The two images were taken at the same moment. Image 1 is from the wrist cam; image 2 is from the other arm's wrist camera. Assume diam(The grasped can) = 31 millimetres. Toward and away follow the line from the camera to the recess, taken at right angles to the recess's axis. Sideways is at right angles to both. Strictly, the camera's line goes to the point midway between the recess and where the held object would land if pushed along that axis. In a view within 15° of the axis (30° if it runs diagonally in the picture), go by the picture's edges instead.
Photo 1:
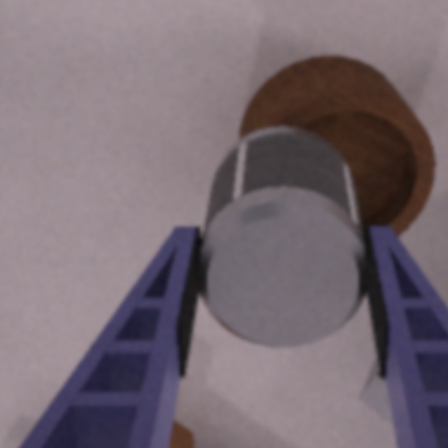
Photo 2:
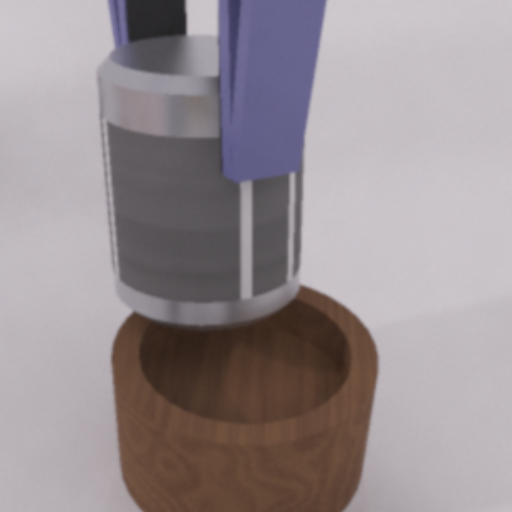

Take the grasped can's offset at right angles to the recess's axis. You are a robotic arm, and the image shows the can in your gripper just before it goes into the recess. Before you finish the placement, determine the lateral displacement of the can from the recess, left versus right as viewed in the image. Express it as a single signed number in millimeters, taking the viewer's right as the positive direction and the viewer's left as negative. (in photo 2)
-6.4 mm
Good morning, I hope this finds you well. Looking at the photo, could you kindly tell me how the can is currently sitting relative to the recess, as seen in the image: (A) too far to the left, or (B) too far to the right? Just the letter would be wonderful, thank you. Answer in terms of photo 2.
A
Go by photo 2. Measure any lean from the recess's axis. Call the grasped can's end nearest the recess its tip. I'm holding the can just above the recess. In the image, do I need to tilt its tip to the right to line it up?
No
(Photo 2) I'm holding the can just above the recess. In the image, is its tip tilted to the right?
Yes
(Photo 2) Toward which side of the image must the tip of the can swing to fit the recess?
Left
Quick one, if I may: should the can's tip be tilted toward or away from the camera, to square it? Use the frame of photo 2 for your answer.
Away
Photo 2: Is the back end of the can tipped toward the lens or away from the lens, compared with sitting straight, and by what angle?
Away from the lens, 9°
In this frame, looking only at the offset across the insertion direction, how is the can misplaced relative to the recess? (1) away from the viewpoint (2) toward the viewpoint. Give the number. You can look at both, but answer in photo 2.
1
